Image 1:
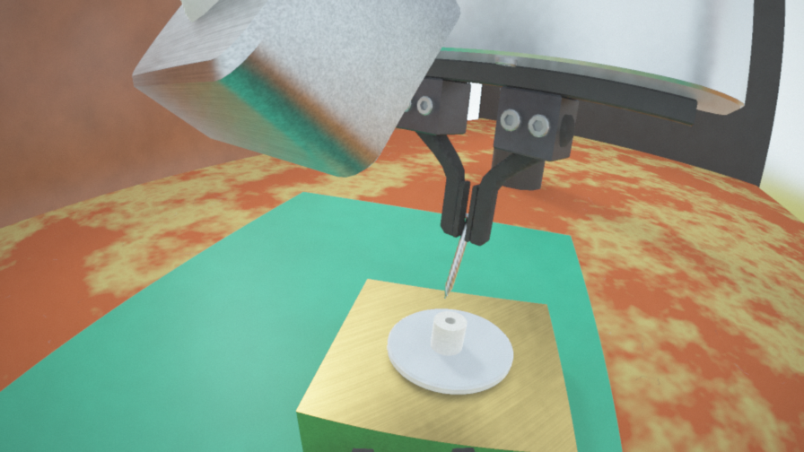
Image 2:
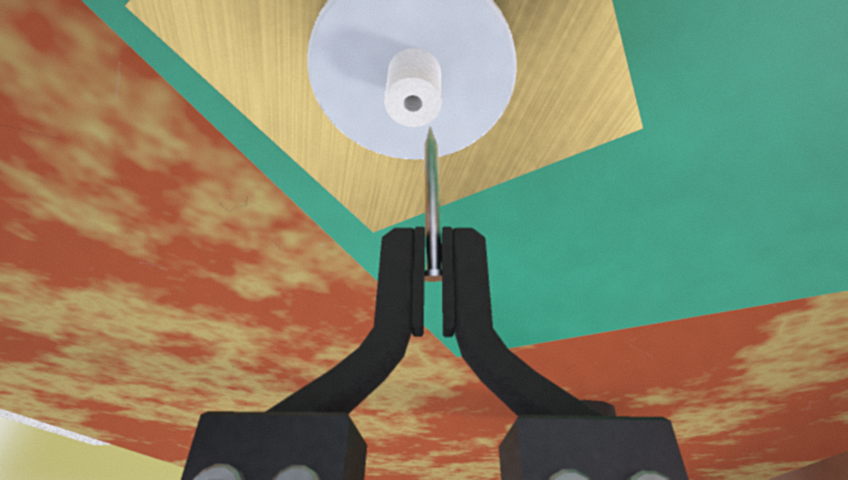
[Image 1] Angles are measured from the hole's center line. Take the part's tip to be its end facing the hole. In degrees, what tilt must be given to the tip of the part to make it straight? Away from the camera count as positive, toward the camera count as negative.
+20.3°
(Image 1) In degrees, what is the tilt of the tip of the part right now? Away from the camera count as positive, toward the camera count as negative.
-20.3°
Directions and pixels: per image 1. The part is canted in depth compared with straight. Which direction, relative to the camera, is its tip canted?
Toward the camera
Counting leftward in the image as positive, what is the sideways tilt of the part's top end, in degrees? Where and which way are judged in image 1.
-9.4°
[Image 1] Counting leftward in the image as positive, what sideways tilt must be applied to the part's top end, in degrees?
9.4°
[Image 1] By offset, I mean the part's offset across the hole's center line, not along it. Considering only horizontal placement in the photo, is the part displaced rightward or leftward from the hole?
It's displaced leftward.
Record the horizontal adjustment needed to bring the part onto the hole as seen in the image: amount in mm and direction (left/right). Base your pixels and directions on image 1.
3 mm right
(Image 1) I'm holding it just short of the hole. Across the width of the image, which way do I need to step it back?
To the right.
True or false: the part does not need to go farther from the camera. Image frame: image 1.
True
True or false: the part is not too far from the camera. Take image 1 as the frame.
False
